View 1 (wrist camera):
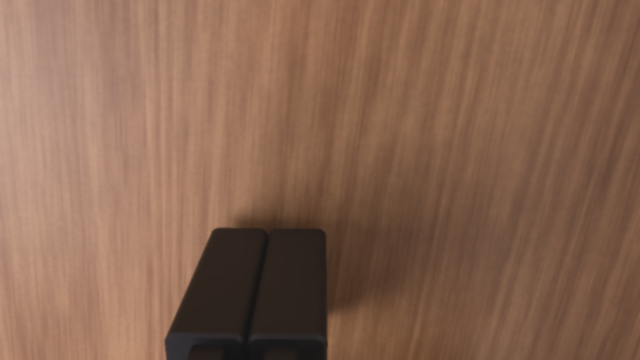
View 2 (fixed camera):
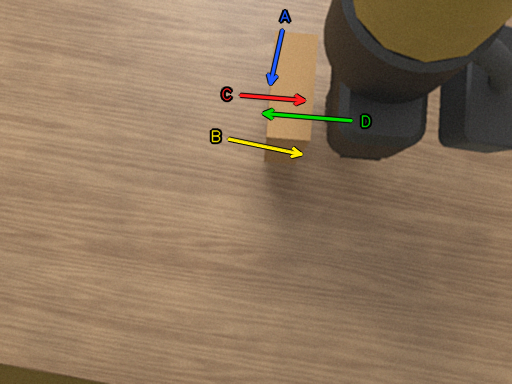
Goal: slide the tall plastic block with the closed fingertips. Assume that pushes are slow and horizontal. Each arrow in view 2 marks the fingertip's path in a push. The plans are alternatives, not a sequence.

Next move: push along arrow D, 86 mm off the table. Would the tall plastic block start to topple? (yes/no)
yes

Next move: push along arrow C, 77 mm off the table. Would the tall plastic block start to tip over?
Yes

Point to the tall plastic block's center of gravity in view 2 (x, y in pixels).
[286, 108]
